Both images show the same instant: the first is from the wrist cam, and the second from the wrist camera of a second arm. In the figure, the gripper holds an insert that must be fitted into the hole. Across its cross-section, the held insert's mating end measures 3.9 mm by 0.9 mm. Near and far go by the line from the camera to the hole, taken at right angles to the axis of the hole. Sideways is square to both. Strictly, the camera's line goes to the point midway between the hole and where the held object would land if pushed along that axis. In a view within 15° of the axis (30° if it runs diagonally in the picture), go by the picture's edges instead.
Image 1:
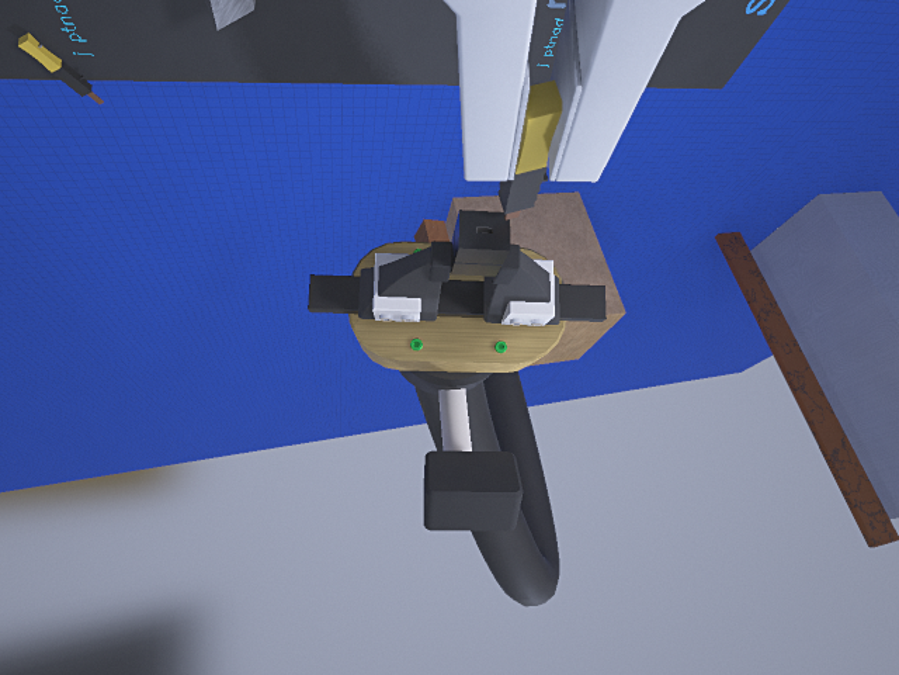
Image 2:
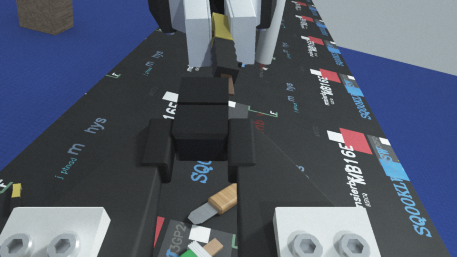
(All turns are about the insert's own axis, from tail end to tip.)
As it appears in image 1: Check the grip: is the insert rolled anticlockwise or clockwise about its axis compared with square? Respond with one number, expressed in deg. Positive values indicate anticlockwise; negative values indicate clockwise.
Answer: 16

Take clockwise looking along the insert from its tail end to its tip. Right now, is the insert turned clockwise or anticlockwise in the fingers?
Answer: anticlockwise

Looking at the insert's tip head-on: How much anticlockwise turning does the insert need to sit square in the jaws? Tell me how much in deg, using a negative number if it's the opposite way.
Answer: 16

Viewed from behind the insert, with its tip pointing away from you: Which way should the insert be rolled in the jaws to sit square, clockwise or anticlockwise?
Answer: clockwise
